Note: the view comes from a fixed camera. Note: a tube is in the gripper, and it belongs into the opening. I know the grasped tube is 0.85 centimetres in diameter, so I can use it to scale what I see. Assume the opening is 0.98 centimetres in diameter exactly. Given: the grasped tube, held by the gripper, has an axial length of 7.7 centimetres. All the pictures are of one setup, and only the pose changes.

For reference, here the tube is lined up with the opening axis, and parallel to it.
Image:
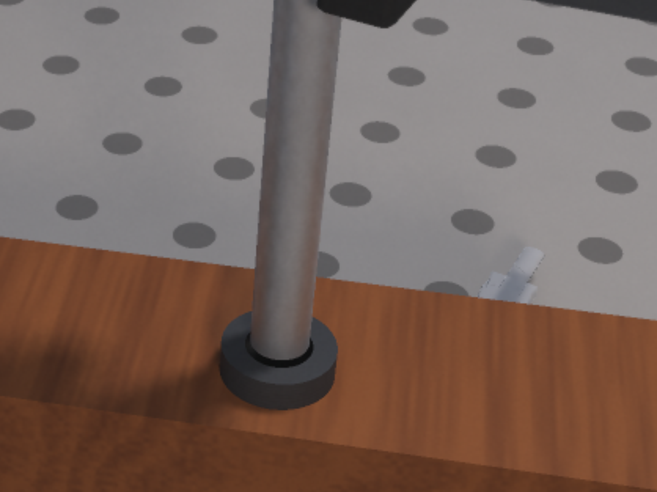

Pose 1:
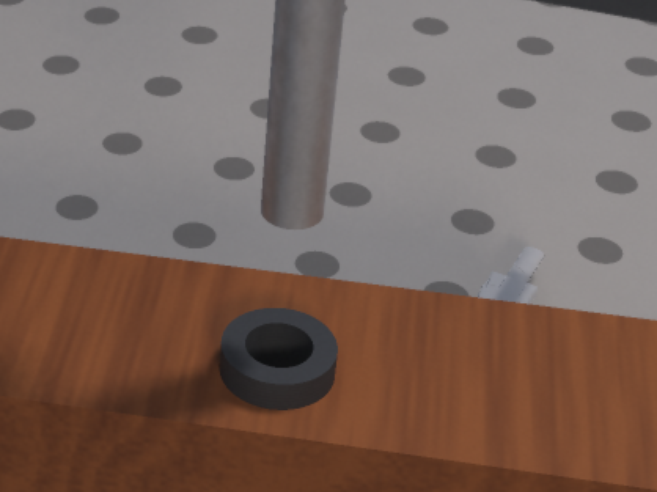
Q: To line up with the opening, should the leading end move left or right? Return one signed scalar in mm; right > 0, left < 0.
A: -0.2
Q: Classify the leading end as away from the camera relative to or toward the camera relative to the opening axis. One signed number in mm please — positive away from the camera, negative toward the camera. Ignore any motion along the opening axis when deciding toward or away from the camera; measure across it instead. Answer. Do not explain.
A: -0.1
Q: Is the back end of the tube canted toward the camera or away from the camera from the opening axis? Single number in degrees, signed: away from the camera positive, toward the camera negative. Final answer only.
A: 0.0
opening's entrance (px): [279, 344]

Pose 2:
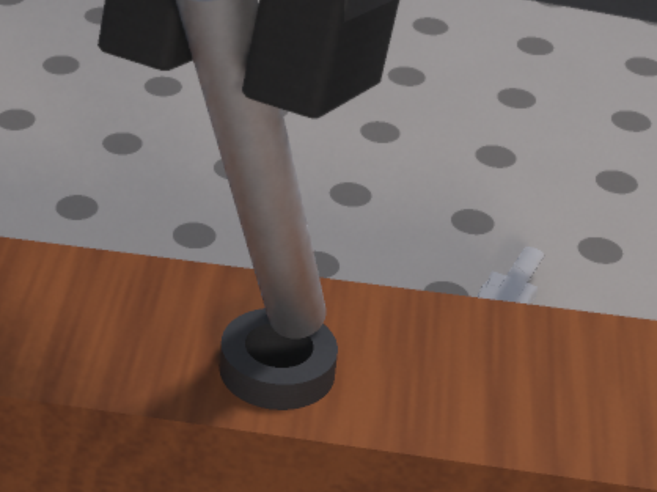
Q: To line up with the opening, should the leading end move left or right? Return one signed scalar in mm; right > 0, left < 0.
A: -2.1
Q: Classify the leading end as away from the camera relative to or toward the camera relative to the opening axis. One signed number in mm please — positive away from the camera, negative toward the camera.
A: 5.2
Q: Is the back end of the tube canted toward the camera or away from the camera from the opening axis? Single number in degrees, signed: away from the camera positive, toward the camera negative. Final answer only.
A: -23.7
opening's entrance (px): [279, 344]

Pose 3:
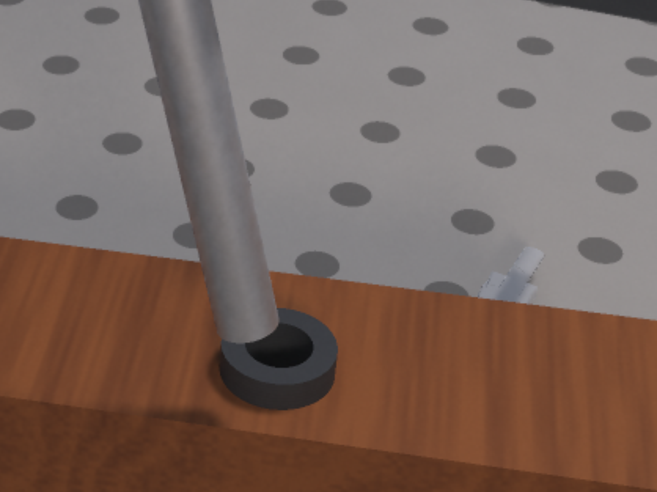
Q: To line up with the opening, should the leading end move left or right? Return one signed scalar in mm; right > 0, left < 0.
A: 4.5
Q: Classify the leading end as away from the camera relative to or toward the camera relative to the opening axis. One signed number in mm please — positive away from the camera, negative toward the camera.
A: -10.3
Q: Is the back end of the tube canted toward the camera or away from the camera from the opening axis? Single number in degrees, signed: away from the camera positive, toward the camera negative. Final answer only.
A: 5.4
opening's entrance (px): [279, 344]

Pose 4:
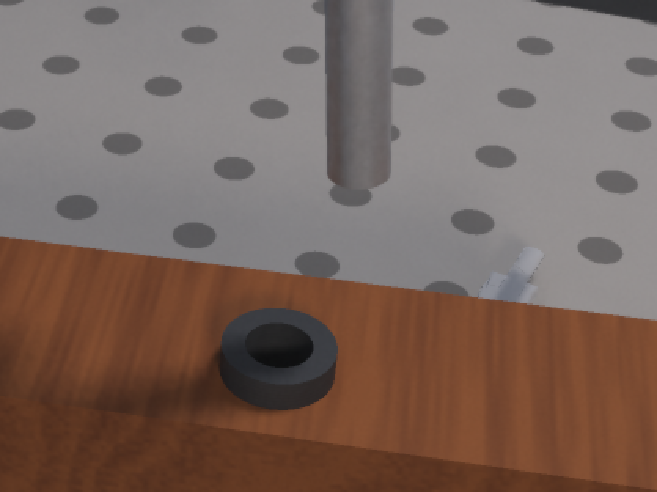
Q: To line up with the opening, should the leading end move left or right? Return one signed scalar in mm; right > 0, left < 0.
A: -8.5
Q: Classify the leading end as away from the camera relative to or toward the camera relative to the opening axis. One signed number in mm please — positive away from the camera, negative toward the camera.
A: 3.3
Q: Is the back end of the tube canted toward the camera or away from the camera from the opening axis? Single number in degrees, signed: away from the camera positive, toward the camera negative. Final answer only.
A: 1.7
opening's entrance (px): [279, 344]

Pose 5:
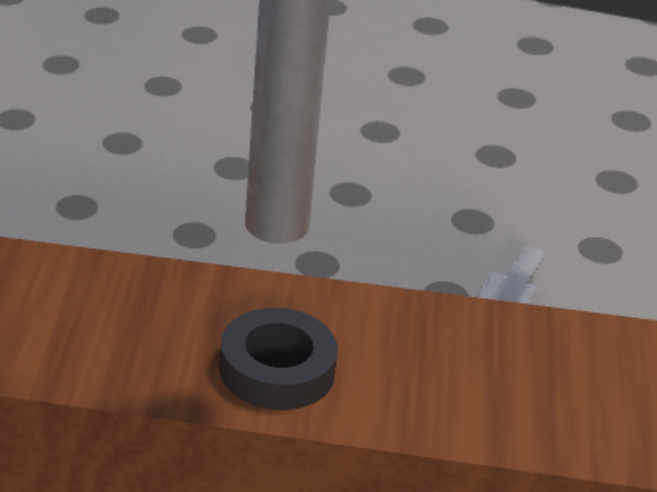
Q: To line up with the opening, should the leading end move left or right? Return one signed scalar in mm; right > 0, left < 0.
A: 1.6
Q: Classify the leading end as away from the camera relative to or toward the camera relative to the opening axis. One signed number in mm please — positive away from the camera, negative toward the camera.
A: -5.0
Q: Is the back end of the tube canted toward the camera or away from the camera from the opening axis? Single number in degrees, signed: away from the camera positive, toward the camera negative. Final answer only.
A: 0.0
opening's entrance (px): [279, 344]

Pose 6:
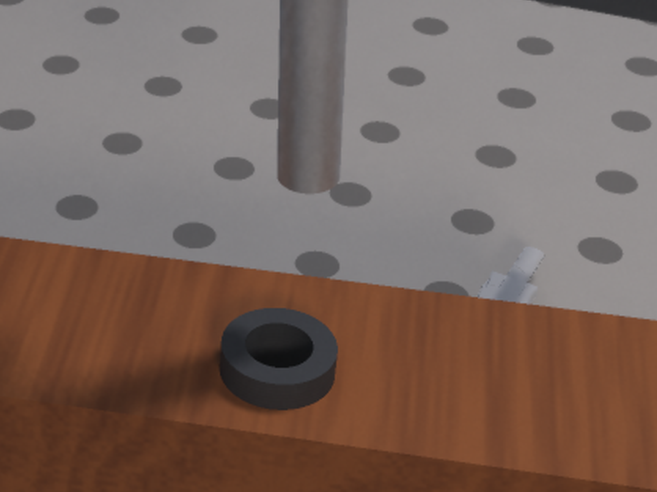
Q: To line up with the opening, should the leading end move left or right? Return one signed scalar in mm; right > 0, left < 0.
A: -2.0
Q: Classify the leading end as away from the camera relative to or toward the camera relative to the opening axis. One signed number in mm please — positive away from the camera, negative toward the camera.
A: 4.2
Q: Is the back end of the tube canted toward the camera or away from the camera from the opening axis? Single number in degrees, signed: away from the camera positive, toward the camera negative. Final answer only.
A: -1.4
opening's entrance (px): [279, 344]

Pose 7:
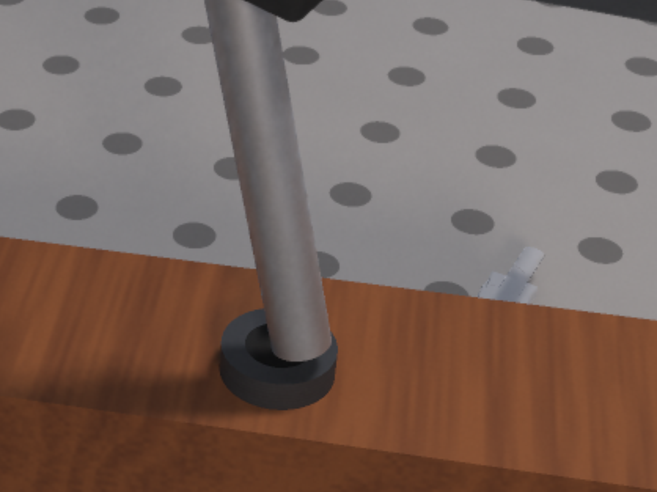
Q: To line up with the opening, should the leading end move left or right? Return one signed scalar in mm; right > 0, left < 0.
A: -3.1
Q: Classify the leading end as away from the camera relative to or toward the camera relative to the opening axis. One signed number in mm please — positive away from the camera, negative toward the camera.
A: -3.0
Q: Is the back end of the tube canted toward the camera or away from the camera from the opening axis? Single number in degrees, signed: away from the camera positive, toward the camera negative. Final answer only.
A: 4.6
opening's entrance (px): [279, 344]
